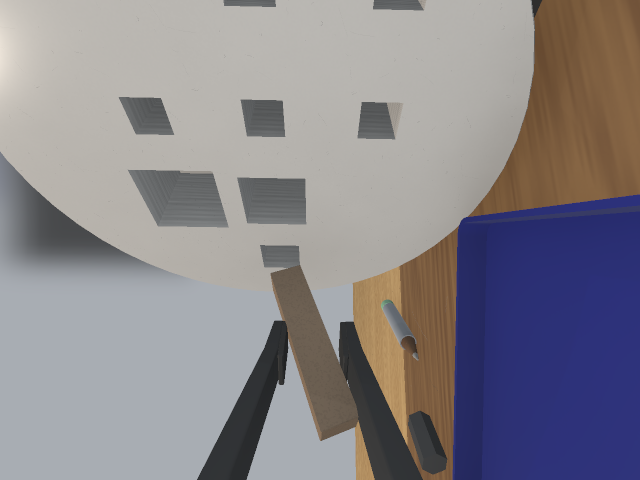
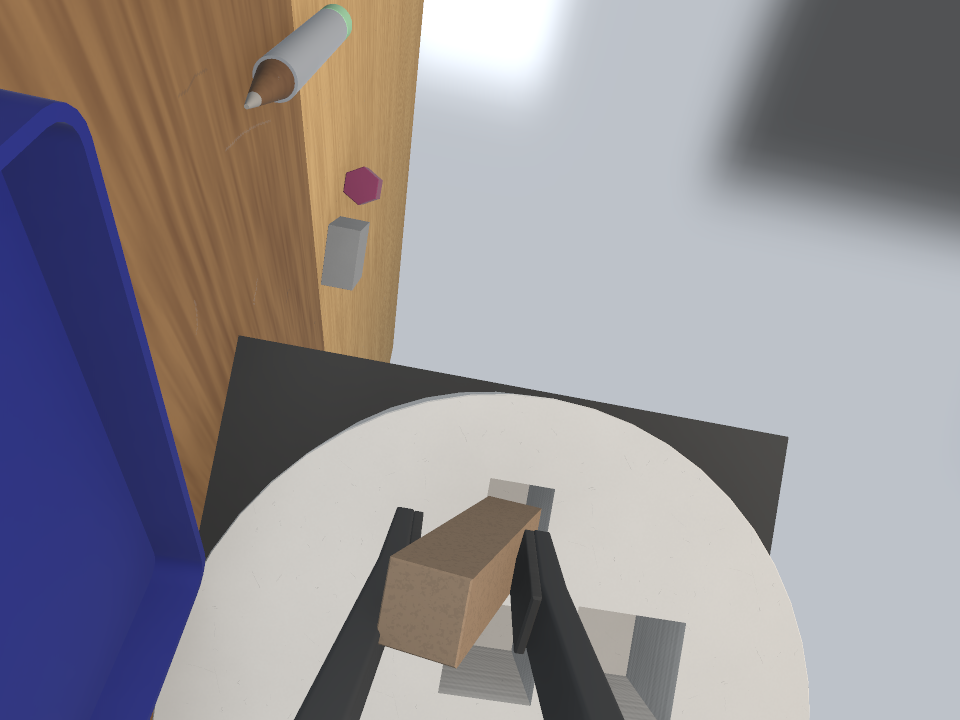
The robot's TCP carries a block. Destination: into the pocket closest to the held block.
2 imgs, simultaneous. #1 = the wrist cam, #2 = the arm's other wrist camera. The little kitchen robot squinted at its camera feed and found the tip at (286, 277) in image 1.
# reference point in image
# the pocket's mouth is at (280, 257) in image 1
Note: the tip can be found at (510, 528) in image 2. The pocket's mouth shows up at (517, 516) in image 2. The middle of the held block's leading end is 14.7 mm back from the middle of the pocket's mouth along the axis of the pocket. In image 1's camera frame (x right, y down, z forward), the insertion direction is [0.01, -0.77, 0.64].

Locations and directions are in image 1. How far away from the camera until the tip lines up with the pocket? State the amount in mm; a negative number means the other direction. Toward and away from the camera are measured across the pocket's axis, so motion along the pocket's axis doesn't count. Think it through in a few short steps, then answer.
Image 1: tip at (286, 277), pocket at (280, 257)
Image 2: tip at (510, 528), pocket at (517, 516)
Let g be the gap along the axis, d the offset away from image 1's camera, and s the offset to the right in image 1
s ≈ 4.0 mm
In image 1 it looks 10.8 mm out along the axis: 0.81 g + 0.59 d - 0.01 s = 10.8
In image 2 it looks -3.8 mm across the axis (right is positive): 0.81 d - 0.59 s = -3.8
Solving: g = 14.7 mm, d = -1.8 mm
=> 1.8

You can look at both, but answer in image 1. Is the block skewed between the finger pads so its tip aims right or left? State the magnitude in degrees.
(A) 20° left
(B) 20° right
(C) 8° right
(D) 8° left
A

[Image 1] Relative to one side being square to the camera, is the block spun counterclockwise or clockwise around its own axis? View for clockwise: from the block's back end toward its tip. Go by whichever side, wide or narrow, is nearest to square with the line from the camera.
clockwise

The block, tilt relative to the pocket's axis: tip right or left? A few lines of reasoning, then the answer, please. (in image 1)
Tip at (286, 277)
50 mm back along its center line: (316, 363)
If it were straight, that would be at (278, 371)
The difference has a component of 37.3 px right
At about 2.22 px/mm, that's 37.3 / 2.22 = 16.8 mm
Its back end leans asin(16.8 / 50) = 20° that way, so its tip points left
=> left

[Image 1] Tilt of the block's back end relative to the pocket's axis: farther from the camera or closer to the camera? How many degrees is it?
5° closer

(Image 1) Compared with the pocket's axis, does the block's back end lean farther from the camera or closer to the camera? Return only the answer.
closer

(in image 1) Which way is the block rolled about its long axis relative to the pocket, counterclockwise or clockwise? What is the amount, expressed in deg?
0°

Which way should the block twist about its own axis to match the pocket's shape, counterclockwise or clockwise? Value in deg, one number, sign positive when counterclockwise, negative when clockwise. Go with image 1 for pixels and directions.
0
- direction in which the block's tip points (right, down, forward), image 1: [-0.34, -0.71, 0.62]
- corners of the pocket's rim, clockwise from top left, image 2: (490, 477), (555, 489), (543, 555), (478, 544)
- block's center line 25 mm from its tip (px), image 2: (490, 547)
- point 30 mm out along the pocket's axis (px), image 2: (533, 539)
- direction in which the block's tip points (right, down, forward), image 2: [0.25, 0.06, 0.97]
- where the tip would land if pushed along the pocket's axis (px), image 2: (503, 518)
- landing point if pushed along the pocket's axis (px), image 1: (288, 255)
